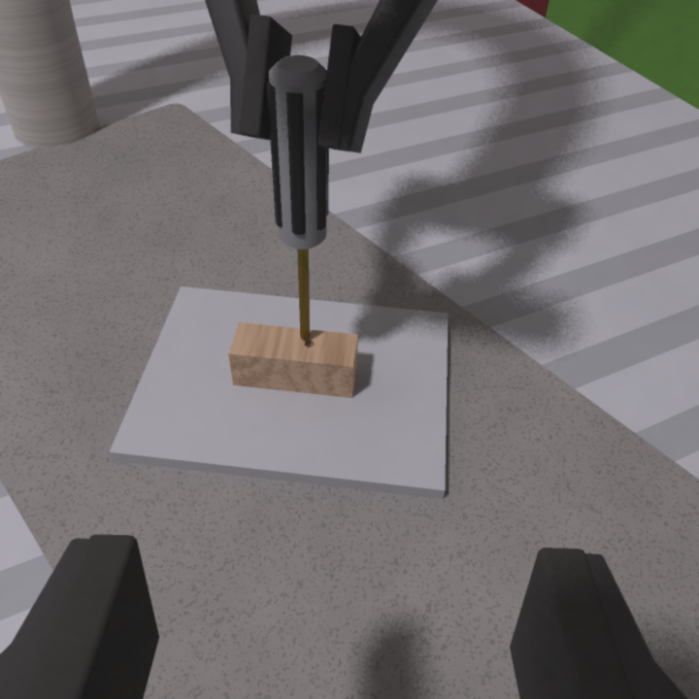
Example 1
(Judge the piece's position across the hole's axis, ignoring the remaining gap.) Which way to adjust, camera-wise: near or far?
Near.
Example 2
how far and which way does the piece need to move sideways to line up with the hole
1.8 mm right
